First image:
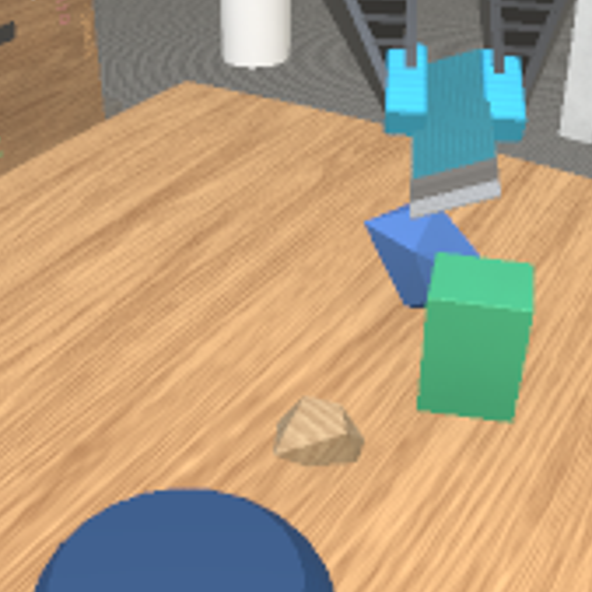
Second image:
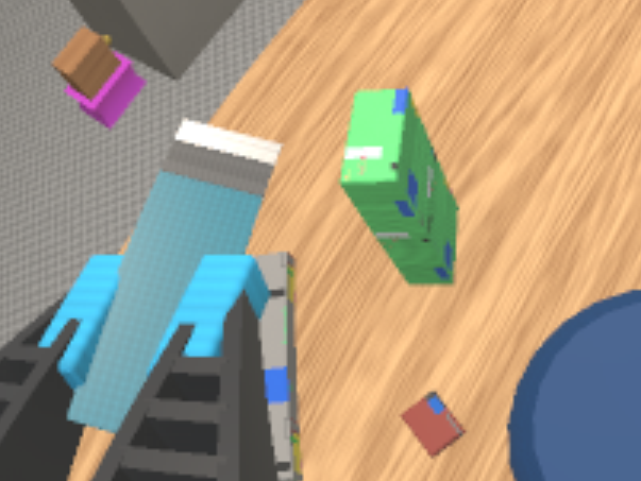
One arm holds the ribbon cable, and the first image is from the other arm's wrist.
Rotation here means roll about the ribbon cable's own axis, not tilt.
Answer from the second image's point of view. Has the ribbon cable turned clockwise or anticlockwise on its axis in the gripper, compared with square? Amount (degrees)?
23° clockwise
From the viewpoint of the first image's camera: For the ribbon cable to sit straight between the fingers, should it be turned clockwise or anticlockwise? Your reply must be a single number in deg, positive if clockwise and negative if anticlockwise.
23
